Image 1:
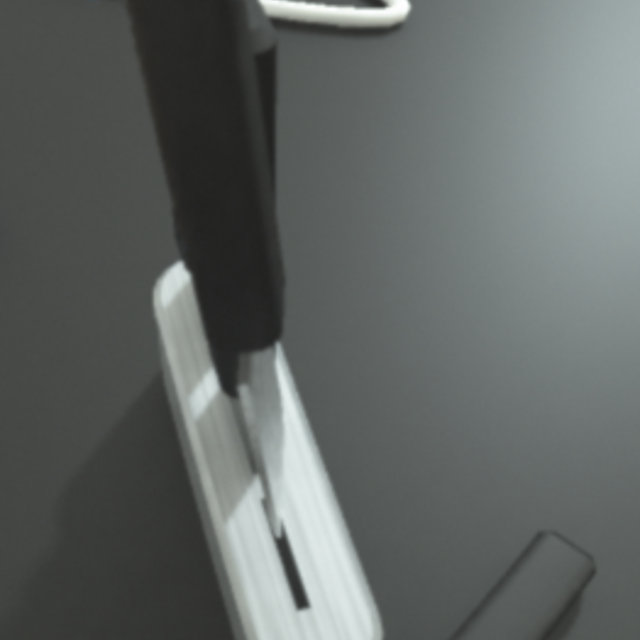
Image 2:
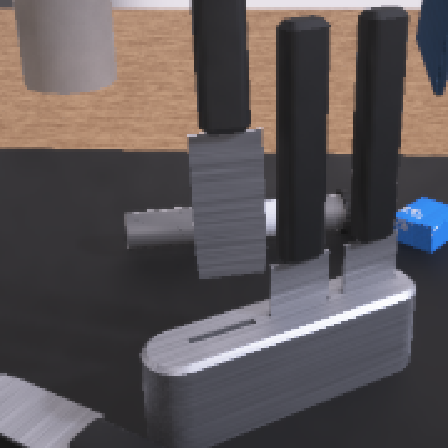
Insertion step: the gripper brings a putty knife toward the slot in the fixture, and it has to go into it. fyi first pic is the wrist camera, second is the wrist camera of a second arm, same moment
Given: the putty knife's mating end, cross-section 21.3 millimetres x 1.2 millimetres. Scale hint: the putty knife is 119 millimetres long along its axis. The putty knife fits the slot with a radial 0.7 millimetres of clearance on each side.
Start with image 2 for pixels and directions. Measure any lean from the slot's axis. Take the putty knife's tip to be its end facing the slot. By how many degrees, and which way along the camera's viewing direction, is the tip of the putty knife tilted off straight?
5.6° toward the camera
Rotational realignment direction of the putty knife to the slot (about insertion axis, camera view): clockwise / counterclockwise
counterclockwise
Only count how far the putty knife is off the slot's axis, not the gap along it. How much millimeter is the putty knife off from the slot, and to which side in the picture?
3.6 mm to the right
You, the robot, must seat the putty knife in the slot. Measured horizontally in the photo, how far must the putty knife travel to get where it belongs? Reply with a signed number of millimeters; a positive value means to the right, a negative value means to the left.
-3.6 mm
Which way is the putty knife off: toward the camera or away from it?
Away from the camera, 1.5 mm.
